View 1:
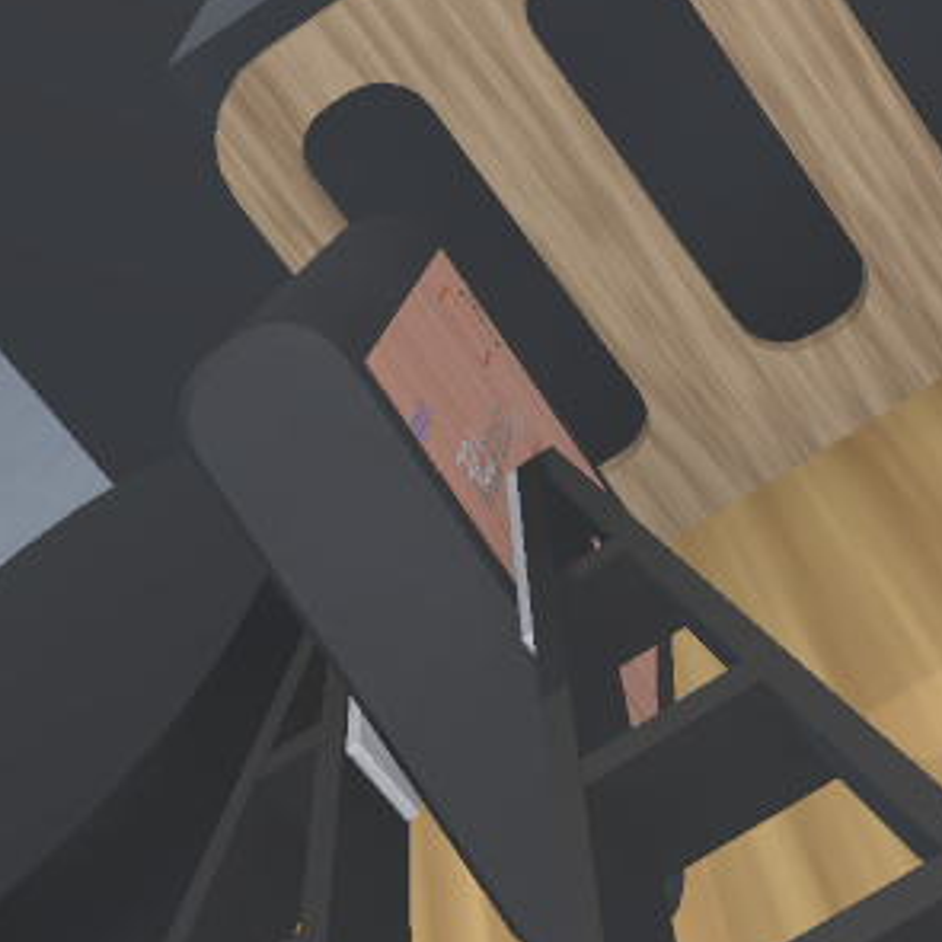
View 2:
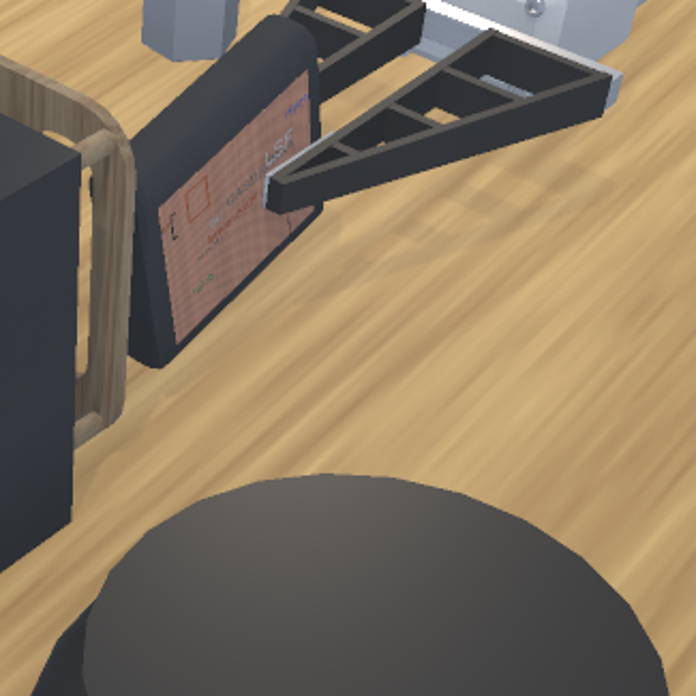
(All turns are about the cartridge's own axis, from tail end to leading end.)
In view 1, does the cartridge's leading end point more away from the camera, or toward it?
away
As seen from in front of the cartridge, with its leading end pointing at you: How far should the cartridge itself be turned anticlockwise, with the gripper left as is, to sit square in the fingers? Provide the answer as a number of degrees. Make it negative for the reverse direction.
0
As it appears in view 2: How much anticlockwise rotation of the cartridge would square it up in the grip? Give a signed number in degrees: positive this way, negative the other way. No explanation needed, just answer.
0
